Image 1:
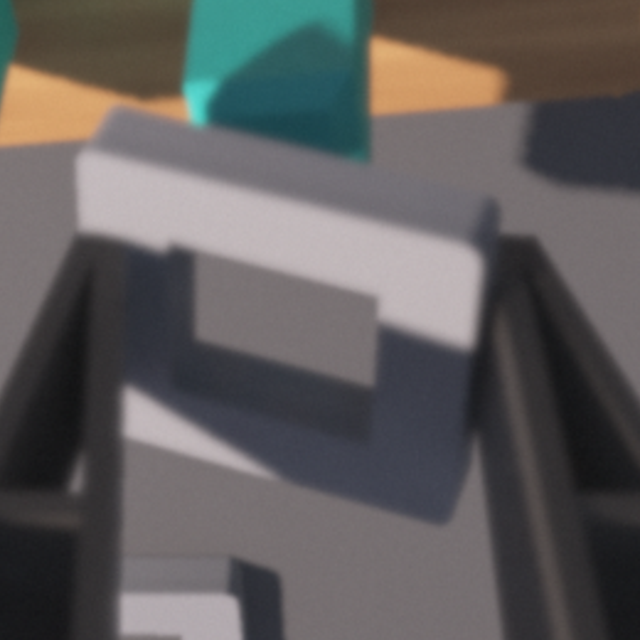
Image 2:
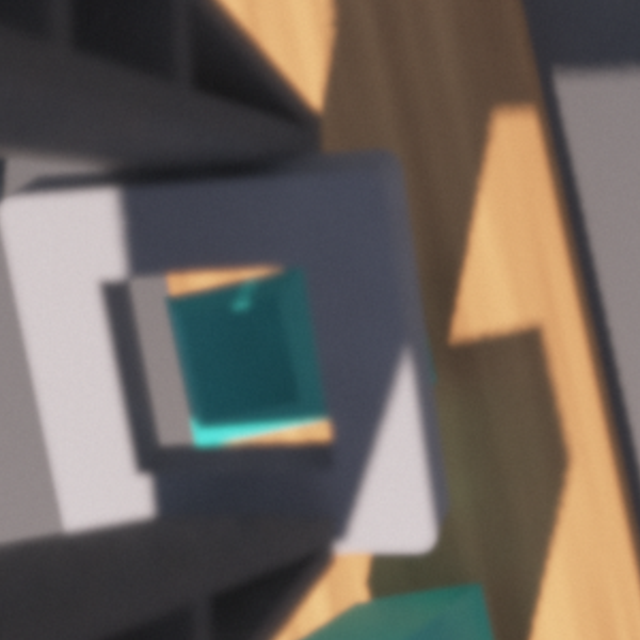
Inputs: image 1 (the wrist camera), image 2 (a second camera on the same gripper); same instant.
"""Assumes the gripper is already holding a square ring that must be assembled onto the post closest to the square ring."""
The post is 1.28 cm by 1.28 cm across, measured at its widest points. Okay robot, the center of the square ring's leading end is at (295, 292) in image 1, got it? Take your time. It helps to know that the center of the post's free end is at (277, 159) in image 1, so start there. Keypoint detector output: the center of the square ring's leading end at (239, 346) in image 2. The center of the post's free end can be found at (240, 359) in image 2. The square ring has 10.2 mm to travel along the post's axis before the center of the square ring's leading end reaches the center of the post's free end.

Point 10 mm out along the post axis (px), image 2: (190, 371)
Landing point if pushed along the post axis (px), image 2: (287, 335)
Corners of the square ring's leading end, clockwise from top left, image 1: (107, 98), (504, 195), (471, 474), (117, 375)
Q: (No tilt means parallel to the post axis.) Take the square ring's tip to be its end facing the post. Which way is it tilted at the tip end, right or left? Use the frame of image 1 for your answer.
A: right
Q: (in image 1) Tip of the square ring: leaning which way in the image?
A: Right
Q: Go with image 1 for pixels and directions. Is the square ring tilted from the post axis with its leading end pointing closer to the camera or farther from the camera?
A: Closer
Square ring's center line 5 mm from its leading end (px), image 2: (219, 371)
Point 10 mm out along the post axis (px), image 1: (272, 245)
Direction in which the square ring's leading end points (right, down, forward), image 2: [0.27, -0.35, 0.90]
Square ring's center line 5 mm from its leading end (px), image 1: (272, 339)
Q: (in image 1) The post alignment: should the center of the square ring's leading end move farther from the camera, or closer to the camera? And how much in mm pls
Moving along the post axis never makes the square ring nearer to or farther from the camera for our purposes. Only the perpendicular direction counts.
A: 4 mm closer
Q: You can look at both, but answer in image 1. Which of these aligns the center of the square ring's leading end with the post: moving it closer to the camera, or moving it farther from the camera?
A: Closer
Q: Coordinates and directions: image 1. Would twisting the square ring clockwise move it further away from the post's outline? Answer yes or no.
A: Yes
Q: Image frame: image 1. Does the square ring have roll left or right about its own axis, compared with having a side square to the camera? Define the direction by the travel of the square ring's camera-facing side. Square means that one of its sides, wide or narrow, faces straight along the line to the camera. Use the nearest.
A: Left
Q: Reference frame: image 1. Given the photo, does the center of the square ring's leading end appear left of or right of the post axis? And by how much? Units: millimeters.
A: 2 mm right
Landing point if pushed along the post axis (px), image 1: (299, 204)
